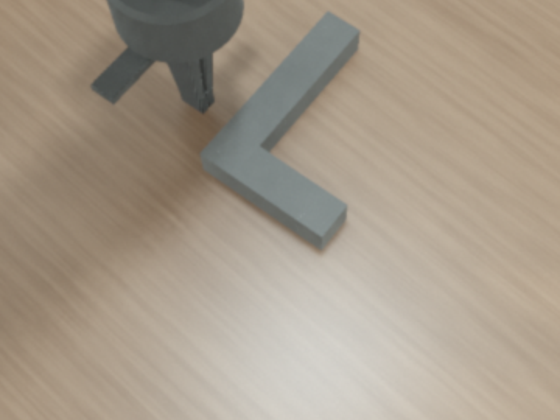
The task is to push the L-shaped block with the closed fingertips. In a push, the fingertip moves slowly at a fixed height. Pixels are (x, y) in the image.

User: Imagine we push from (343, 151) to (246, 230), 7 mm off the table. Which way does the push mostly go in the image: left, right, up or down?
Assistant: left

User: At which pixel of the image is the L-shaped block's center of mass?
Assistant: (285, 131)

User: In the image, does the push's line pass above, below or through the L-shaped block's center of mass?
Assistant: Below it

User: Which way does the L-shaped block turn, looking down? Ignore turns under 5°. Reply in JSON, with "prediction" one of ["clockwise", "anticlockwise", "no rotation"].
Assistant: {"prediction": "clockwise"}
